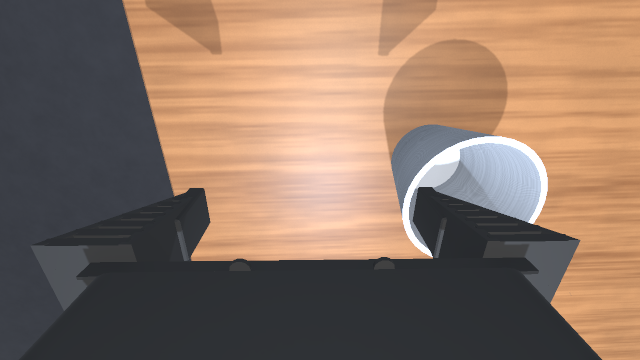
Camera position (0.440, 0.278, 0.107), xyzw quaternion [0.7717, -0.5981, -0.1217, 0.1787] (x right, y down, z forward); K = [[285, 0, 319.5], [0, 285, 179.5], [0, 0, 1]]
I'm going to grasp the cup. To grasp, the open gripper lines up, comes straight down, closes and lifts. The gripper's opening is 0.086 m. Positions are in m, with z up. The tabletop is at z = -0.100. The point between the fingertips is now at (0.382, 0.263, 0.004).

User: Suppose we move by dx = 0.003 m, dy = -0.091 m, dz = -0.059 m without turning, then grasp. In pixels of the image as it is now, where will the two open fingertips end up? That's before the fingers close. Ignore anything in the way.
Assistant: (384, 184) and (517, 184)

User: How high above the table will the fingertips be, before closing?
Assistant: 0.045 m

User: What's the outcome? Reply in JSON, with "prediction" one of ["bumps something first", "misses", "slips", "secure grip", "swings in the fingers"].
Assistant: {"prediction": "secure grip"}

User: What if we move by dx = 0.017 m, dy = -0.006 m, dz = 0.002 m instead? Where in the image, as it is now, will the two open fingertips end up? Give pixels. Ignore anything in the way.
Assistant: (225, 175) and (447, 175)

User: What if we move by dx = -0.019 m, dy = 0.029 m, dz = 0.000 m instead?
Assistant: (135, 230) and (336, 228)

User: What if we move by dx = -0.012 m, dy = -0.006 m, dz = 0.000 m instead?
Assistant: (220, 231) and (417, 230)

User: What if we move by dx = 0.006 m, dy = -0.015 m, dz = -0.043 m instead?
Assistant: (263, 163) and (418, 162)

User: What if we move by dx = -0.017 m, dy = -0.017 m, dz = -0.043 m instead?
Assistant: (259, 198) and (406, 198)

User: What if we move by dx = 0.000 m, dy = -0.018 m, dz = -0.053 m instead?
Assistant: (269, 166) and (413, 166)

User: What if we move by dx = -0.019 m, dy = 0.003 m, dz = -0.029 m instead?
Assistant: (215, 207) and (377, 206)
